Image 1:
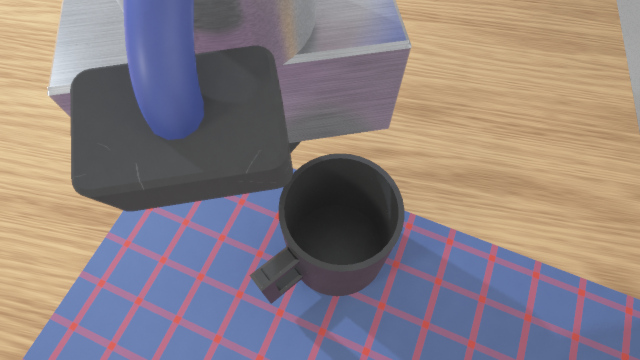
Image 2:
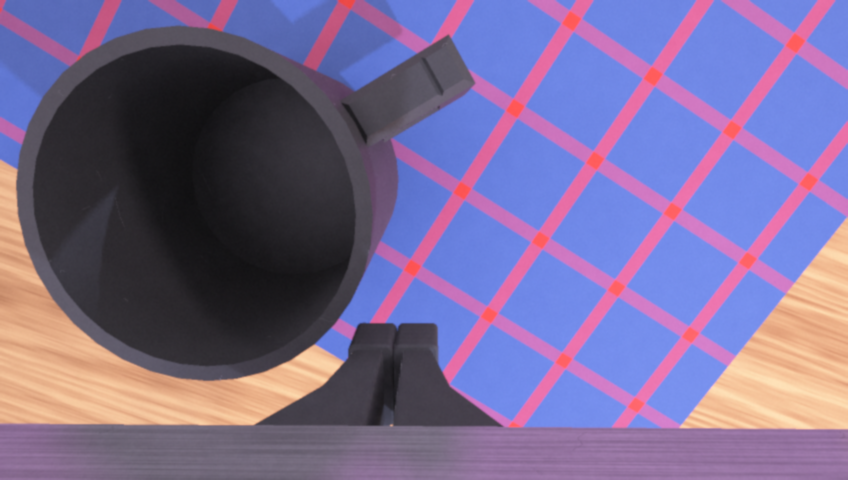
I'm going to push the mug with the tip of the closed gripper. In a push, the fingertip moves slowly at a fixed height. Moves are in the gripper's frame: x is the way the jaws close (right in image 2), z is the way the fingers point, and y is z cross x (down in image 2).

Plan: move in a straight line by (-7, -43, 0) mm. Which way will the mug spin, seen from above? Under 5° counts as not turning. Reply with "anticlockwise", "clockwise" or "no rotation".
anticlockwise

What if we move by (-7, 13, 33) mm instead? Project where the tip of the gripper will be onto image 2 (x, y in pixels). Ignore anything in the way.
(383, 356)

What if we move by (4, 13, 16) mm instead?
(414, 380)

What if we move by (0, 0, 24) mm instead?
(402, 328)

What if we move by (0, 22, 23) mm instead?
(403, 394)
